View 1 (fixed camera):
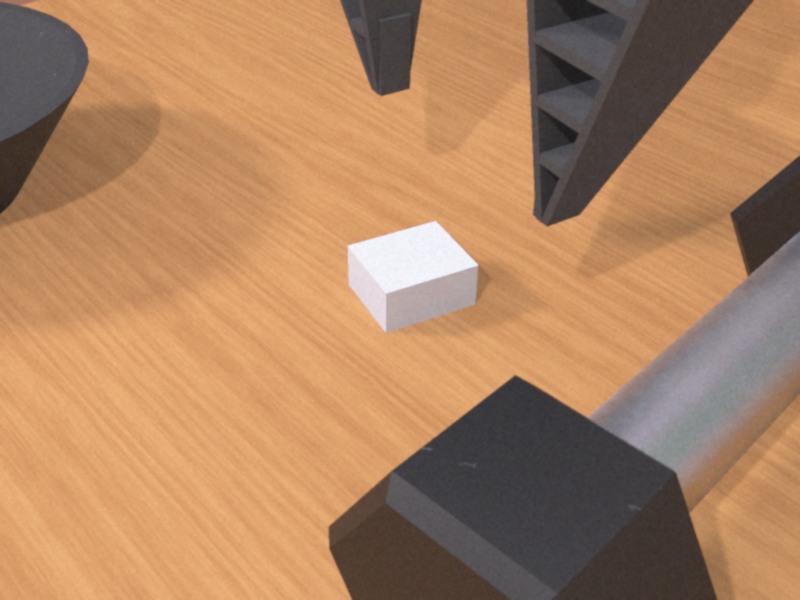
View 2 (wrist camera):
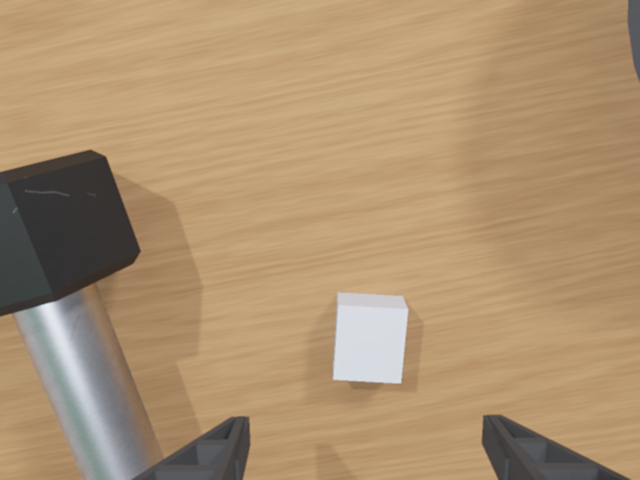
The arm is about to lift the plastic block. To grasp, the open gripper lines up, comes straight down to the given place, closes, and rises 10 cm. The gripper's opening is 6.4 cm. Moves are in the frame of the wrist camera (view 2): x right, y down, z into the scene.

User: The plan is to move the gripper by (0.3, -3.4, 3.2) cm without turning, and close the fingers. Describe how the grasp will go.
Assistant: It's held firmly, and lifts cleanly.

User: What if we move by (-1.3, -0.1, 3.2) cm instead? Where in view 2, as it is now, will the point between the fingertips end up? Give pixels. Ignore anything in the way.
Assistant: (319, 394)
